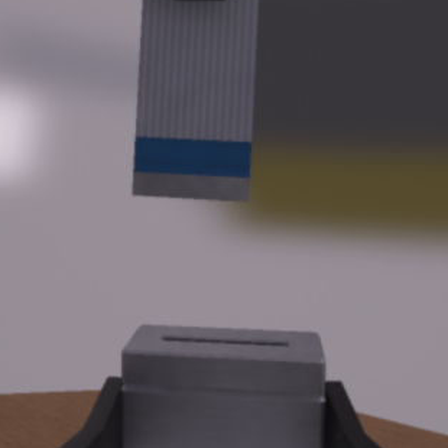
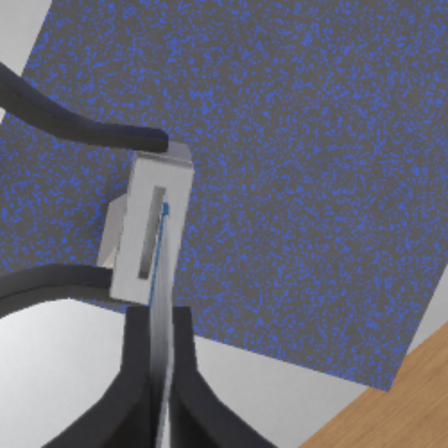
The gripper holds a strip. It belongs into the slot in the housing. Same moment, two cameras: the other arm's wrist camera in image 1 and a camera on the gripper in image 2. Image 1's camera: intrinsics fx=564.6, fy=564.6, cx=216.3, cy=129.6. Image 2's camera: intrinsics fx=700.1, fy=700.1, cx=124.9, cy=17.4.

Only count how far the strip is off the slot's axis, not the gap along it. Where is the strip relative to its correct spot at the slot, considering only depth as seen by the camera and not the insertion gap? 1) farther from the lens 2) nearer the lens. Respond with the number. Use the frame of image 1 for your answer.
1
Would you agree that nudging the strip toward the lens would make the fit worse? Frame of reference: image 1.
No
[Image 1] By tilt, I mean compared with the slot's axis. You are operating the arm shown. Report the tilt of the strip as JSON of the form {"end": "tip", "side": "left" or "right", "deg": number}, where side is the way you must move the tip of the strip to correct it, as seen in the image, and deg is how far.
{"end": "tip", "side": "right", "deg": 2}
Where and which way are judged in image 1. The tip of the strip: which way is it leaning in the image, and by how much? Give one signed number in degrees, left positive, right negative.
2°
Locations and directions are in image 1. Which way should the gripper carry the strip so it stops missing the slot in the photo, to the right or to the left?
It should carry it to the right.
